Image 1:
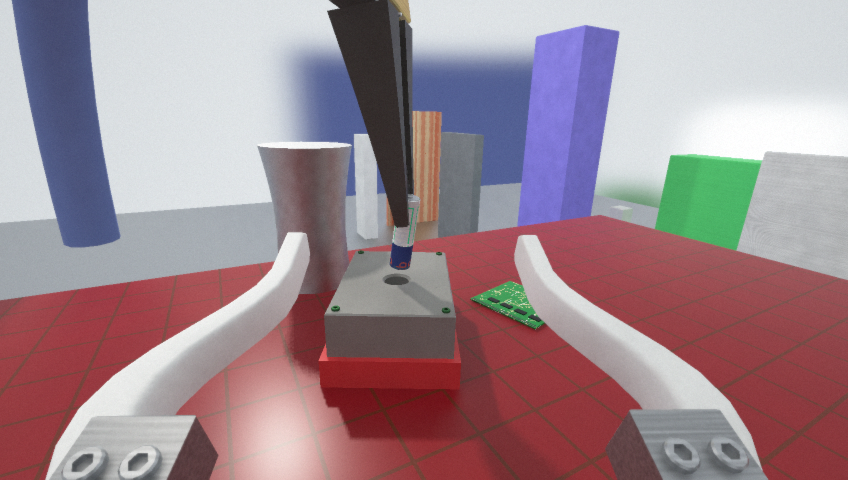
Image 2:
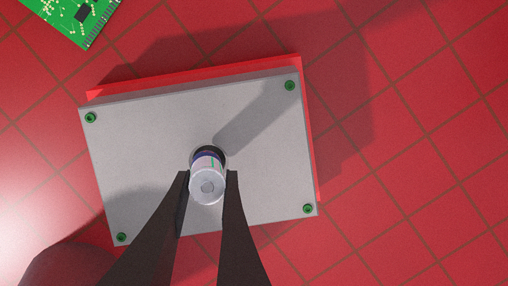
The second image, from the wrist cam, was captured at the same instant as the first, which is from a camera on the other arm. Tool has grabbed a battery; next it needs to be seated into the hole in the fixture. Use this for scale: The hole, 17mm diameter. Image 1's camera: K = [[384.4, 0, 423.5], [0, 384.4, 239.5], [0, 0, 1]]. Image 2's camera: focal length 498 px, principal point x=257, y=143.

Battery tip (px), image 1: x=399, y=265
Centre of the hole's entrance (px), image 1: x=396, y=279
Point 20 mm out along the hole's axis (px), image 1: x=396, y=252
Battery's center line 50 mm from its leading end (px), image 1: x=409, y=197
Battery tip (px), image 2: x=206, y=164
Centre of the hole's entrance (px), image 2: x=208, y=162
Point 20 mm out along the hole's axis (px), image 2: x=205, y=175
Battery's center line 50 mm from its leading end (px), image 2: x=207, y=187
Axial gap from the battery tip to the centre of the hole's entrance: 11 mm
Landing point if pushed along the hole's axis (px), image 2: x=208, y=158
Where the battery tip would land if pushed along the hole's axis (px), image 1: x=399, y=279
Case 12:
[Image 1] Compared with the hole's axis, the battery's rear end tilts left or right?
Right
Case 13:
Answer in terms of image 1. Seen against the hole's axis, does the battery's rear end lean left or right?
Right
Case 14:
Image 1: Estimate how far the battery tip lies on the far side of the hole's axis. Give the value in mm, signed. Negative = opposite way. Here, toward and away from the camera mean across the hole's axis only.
0
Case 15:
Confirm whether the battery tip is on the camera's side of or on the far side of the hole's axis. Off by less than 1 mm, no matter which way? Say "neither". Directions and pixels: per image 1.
neither
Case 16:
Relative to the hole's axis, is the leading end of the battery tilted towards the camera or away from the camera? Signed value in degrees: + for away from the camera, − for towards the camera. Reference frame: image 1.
7
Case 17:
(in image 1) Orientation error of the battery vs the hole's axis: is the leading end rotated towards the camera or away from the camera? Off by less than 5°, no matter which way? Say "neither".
Away
